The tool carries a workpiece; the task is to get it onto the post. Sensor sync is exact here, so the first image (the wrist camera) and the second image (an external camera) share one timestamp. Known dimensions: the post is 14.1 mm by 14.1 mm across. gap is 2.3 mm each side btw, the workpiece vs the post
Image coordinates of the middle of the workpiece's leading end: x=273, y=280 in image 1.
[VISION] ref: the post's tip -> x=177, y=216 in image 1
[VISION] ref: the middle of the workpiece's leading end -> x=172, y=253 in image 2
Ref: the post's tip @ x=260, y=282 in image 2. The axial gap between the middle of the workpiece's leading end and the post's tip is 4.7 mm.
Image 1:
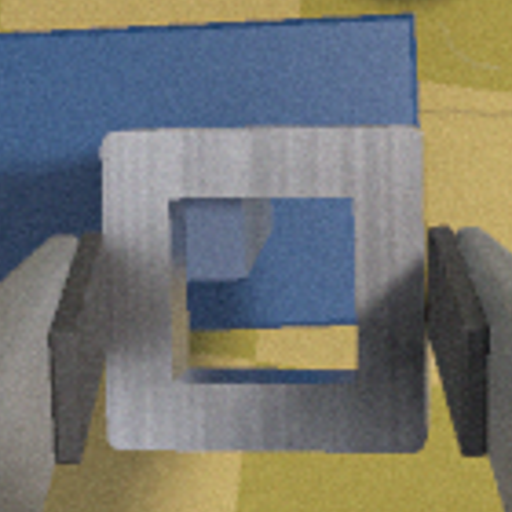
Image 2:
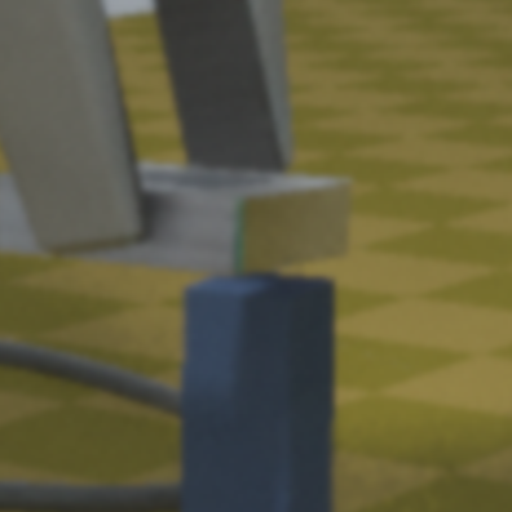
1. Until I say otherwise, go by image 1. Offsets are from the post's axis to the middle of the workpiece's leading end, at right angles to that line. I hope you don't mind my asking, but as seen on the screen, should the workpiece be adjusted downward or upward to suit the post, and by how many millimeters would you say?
Upward, 6.3 mm
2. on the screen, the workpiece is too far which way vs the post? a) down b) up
a
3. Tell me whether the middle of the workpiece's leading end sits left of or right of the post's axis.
Right
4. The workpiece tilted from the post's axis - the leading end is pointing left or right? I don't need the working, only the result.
Right
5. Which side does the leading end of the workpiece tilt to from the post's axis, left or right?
Right
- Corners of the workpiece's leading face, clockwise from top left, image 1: x=120, y=129, x=425, y=124, x=430, y=434, x=126, y=431
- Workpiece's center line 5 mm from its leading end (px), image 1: x=267, y=285
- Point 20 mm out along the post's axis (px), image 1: x=155, y=232
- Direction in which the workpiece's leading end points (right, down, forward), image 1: [0.14, -0.02, 0.99]
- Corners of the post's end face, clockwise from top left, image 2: x=182, y=287, x=231, y=267, x=336, y=278, x=290, y=298
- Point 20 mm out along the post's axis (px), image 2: x=262, y=117
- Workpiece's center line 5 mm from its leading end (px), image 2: x=174, y=210
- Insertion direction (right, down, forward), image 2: [-0.01, 0.99, 0.17]
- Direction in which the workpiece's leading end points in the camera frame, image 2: [-0.04, 0.99, 0.09]
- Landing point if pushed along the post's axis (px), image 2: x=172, y=293
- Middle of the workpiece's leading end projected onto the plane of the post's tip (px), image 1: x=276, y=274
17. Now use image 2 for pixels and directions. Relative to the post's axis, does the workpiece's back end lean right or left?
Right
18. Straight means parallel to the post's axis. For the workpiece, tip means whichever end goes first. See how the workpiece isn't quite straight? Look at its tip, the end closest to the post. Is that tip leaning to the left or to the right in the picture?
Left
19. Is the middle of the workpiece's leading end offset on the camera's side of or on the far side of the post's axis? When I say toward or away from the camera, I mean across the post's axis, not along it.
Camera's side
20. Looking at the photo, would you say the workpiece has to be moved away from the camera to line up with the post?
Yes
